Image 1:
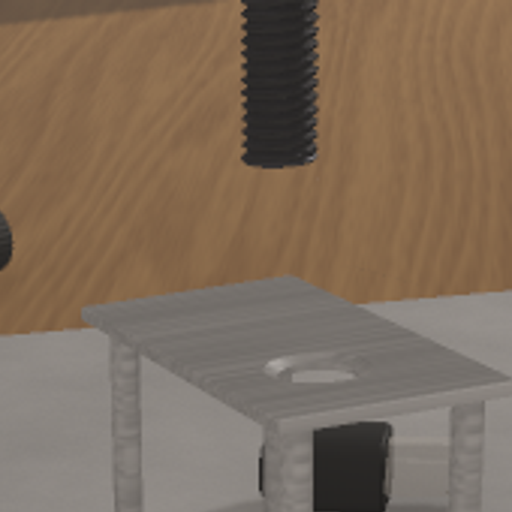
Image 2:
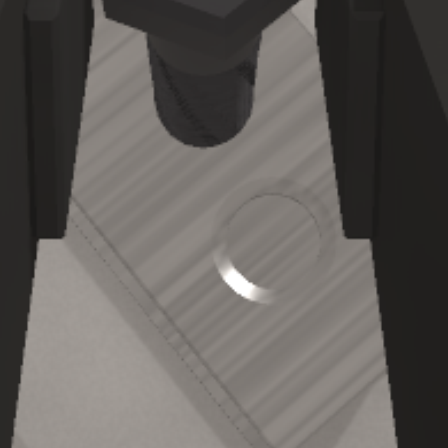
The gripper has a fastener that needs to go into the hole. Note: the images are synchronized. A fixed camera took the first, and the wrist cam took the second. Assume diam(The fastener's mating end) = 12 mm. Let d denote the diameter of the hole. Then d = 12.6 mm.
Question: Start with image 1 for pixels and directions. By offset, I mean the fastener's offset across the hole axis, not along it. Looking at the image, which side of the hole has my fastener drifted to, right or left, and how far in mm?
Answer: Left, 6 mm

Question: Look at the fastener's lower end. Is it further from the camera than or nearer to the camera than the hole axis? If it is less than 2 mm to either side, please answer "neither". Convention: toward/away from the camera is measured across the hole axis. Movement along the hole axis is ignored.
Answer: Further

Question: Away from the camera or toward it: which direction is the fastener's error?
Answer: Away from the camera.

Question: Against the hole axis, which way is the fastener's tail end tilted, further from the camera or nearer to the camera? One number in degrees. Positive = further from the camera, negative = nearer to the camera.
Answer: 0
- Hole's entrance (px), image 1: (318, 367)
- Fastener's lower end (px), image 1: (279, 160)
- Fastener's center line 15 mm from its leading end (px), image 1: (279, 59)
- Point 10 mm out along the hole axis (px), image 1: (318, 302)
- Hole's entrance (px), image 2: (273, 240)
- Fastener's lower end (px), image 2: (203, 100)
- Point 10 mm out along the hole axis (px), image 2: (276, 229)
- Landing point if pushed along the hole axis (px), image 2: (203, 144)
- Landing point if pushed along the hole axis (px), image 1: (279, 343)

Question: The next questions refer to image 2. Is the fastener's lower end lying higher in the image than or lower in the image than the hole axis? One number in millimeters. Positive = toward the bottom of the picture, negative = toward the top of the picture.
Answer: -13

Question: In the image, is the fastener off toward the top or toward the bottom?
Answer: Top
